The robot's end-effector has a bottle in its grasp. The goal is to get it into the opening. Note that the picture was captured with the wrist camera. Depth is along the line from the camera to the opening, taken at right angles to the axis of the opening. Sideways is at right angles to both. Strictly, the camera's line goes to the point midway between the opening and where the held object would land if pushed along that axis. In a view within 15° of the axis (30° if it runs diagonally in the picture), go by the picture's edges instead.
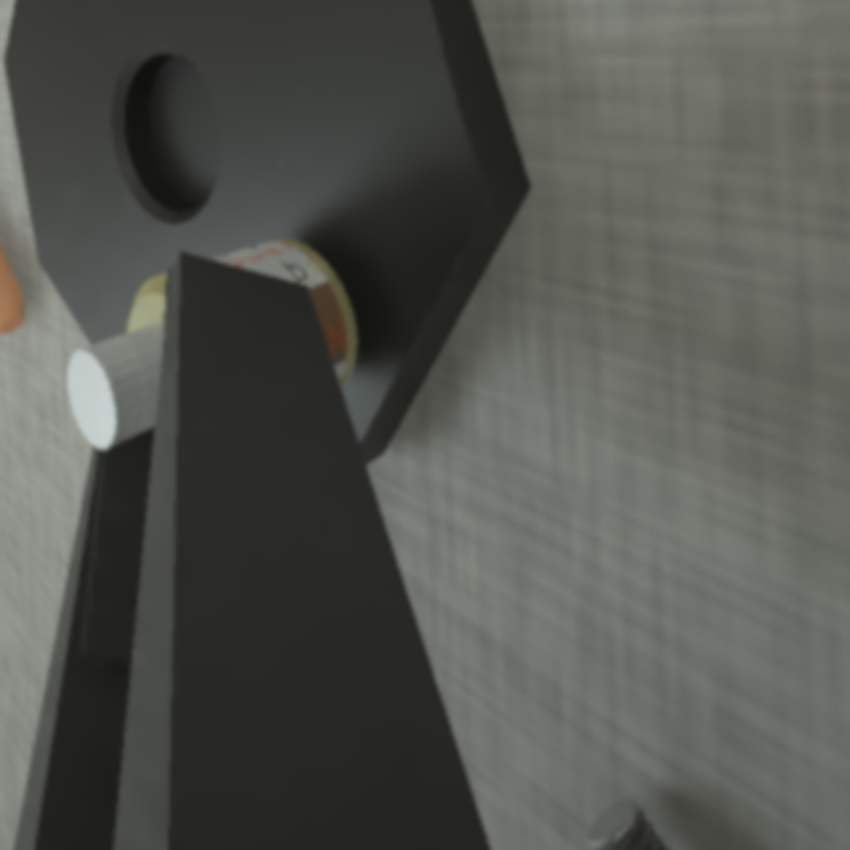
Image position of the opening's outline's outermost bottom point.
(180, 213)
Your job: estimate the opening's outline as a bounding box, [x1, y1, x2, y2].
[116, 54, 212, 213]
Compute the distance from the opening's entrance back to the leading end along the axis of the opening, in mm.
2.9 mm
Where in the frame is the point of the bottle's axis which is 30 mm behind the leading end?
(151, 374)
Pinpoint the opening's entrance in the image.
(160, 133)
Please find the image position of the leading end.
(305, 311)
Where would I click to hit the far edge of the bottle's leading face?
(265, 315)
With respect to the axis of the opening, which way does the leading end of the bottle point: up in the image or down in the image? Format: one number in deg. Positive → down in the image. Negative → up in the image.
0
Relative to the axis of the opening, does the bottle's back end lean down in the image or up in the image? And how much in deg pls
0°
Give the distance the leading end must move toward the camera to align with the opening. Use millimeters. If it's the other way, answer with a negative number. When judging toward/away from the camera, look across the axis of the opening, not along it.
-30.2
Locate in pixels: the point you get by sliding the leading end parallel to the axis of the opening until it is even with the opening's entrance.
(317, 306)
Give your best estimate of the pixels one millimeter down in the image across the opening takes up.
4.9
